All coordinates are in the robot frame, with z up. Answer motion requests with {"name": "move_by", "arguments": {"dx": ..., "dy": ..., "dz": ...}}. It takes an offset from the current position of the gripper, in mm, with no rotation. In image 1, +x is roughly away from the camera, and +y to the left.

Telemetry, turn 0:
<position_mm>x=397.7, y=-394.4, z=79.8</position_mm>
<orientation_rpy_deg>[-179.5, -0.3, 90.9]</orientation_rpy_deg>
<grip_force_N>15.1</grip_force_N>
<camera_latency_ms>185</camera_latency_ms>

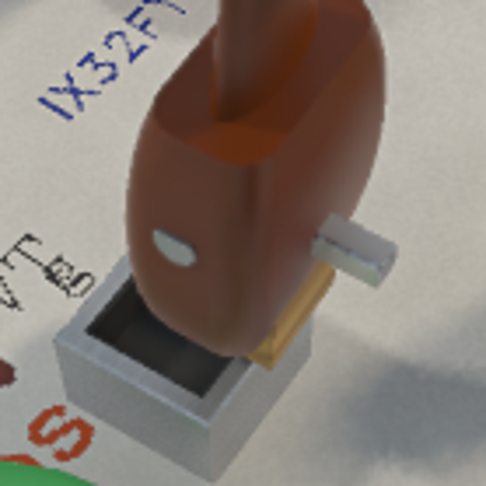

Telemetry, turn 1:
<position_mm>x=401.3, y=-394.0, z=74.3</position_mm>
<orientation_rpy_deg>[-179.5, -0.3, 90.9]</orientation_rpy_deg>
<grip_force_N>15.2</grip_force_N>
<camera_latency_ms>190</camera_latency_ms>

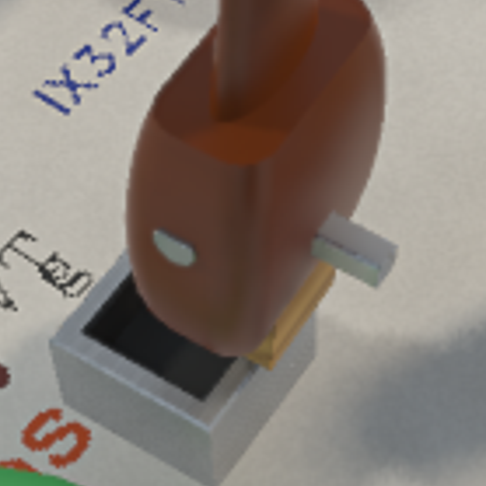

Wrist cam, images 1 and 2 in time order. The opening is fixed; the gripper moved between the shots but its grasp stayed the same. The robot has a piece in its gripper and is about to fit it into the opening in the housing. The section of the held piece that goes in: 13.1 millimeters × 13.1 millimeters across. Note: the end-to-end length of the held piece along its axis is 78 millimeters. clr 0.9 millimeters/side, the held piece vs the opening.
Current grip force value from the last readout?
15.2 N
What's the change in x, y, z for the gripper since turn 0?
x=3.6, y=0.4, z=-5.5
